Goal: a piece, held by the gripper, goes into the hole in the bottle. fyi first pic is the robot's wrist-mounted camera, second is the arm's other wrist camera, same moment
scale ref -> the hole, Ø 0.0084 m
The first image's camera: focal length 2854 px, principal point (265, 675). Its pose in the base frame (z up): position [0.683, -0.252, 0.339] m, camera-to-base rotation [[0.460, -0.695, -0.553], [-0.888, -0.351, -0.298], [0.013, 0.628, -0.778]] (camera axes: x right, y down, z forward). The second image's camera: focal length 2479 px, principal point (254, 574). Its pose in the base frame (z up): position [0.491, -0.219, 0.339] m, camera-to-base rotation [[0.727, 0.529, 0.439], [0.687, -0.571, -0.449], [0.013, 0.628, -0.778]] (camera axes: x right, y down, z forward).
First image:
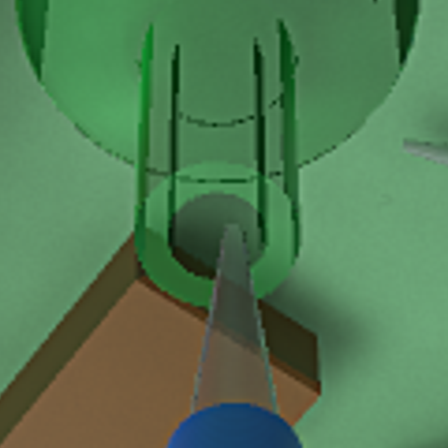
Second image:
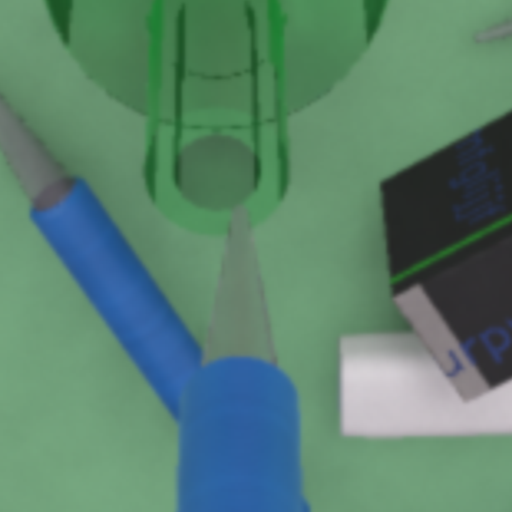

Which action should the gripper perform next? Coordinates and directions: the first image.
Shift the piece 1.4 mm left and 2.7 mm away from the camera. Then push it straight in.
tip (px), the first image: (233, 231)
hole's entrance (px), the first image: (217, 236)
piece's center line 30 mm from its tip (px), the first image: (234, 439)
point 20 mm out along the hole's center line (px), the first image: (217, 365)
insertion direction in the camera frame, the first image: [-0.01, -0.63, 0.78]
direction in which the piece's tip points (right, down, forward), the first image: [-0.01, -0.64, 0.77]
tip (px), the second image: (240, 211)
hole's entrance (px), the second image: (216, 172)
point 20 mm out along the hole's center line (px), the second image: (217, 284)
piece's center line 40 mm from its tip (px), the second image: (239, 455)
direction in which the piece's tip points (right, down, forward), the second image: [0.00, -0.62, 0.78]
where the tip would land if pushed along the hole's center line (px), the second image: (240, 191)
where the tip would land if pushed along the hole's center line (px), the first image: (233, 208)
